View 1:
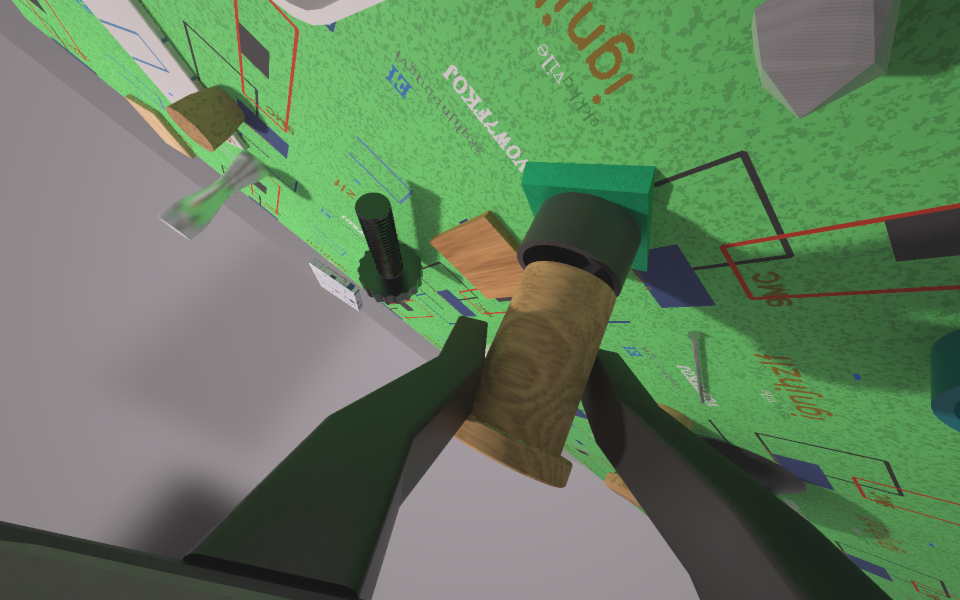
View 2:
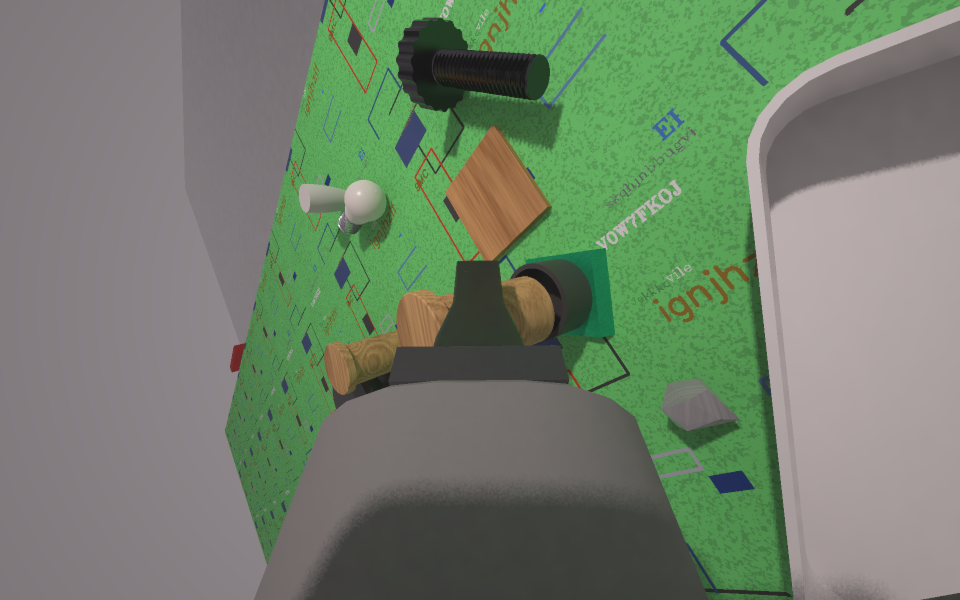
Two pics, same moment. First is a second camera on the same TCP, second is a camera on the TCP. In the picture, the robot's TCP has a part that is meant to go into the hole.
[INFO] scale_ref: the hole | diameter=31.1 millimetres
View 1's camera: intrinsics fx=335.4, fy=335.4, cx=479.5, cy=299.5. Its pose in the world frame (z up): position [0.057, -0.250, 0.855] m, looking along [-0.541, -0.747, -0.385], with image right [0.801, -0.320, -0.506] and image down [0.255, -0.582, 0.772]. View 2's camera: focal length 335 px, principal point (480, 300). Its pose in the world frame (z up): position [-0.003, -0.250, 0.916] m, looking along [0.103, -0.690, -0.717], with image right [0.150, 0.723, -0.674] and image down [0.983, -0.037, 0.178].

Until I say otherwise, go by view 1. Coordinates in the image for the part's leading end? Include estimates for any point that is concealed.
(568, 286)

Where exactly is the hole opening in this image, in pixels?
(565, 274)

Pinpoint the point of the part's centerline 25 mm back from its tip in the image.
(539, 357)

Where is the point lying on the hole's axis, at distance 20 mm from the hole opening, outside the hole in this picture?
(541, 326)

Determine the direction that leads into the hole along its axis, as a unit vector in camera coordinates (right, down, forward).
[0.46, -0.85, 0.28]

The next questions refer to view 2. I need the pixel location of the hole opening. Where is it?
(534, 302)

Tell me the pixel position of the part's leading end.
(528, 309)

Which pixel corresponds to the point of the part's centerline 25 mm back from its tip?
(484, 323)

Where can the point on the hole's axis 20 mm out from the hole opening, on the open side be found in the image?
(501, 311)

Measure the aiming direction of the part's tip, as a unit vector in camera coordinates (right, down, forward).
[0.79, -0.21, 0.58]

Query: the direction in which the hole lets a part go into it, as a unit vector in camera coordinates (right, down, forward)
[0.77, -0.18, 0.61]

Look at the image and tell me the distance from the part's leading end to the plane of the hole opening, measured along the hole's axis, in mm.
4.1 mm

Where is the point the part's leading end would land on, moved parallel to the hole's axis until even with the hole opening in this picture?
(534, 307)

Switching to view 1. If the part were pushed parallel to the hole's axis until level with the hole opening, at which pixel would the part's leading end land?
(573, 276)

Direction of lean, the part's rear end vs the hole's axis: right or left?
Right

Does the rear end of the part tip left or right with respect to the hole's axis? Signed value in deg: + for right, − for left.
2

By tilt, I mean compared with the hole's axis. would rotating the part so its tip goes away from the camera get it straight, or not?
yes

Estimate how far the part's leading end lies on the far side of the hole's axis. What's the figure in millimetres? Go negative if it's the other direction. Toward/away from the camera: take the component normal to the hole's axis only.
-0.7

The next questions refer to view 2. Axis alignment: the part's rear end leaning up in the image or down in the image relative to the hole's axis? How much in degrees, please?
Down, 1°
